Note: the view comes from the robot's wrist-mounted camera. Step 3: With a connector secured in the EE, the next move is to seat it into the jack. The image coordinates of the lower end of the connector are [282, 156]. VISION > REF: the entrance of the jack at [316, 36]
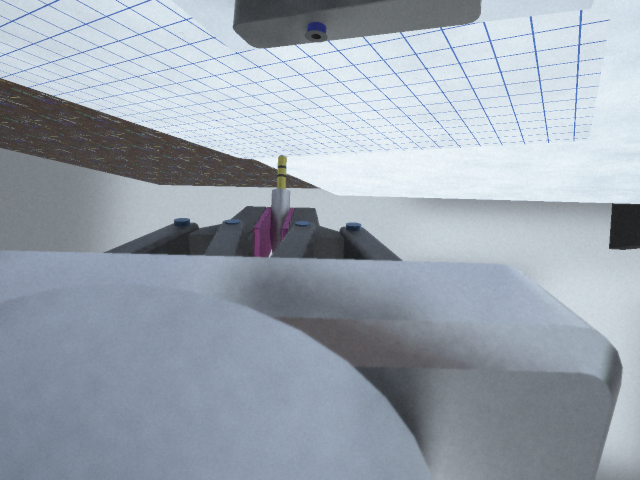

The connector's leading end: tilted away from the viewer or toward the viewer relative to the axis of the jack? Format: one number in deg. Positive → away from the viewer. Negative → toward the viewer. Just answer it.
8
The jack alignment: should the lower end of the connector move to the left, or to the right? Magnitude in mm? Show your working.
Leading end at [282, 156], jack at [316, 36]
Gap along the axis ≈ 43.5 mm
Pushed straight in, it lands at [291, 46]
Its miss has a component of 23.4 px to the left
Scale that way ≈ 2.64 px/mm
Offset = 23.4 / 2.64 = 8.9 mm
So: 8.9 mm right
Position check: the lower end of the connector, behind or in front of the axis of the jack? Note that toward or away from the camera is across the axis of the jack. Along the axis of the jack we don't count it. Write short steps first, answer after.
Leading end at [282, 156], jack at [316, 36]
Gap along the axis ≈ 43.5 mm
Pushed straight in, it lands at [291, 46]
Its miss has a component of 12.7 px away from the viewer
Scale that way ≈ 1.3 px/mm
Offset = 12.7 / 1.3 = 9.8 mm
So: behind
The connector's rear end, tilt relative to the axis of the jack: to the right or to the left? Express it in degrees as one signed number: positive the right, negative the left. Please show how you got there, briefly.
Leading end at [282, 156]
30 mm back along its center line: [279, 232]
If it were straight, that would be at [275, 233]
The difference has a component of 3.8 px to the right
At about 2.62 px/mm, that's 3.8 / 2.62 = 1.5 mm
Its rear end leans asin(1.5 / 30) = 3° that way, so its leading end points to the left
So: 3
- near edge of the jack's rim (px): [316, 33]
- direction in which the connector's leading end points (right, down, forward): [0.02, -0.99, 0.16]
